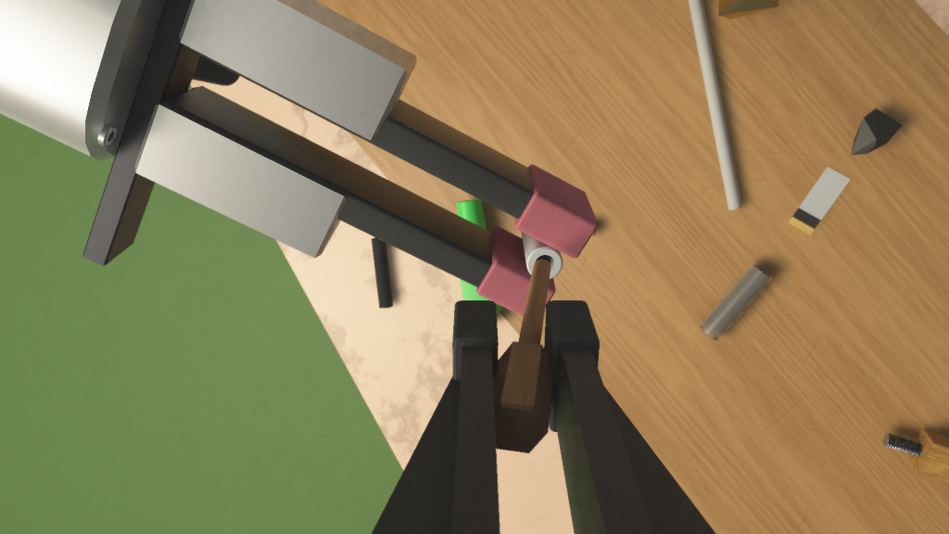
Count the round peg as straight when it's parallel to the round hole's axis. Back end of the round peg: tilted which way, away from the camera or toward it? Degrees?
Toward the camera, 3°

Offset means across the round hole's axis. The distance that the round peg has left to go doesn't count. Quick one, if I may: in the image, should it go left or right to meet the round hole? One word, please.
right

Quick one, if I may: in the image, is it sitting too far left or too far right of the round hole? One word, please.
left

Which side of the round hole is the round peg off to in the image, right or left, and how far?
Left, 1 mm

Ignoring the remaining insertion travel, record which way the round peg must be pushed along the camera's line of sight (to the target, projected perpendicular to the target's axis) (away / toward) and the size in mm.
Away, 2 mm

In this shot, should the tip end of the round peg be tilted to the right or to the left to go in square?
It should be tilted to the left.

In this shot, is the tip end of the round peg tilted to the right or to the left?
It's tilted to the right.

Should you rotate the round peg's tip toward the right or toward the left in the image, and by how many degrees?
Toward the left, 8°
